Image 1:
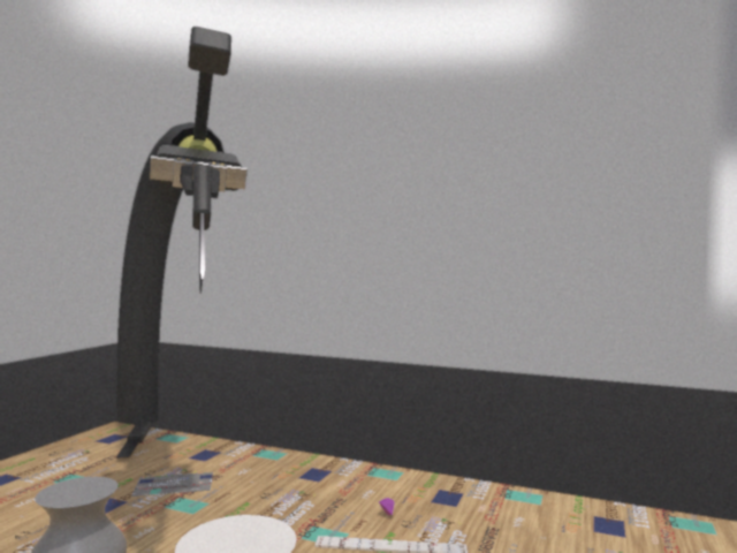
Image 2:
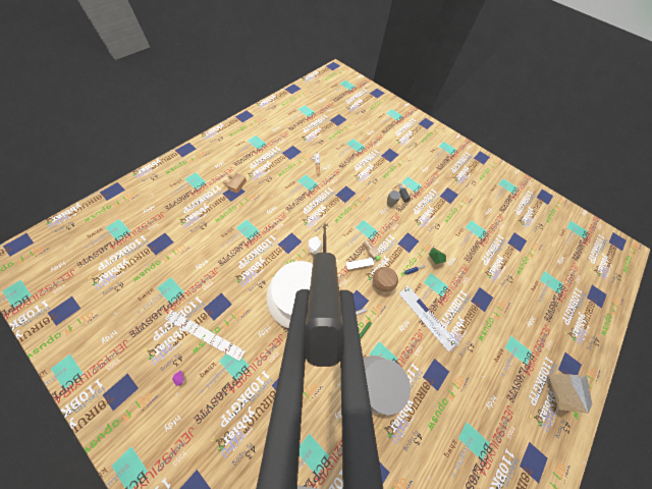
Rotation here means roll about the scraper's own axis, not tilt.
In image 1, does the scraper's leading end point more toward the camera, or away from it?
Toward
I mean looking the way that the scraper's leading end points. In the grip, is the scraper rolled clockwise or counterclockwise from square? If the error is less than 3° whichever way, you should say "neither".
neither
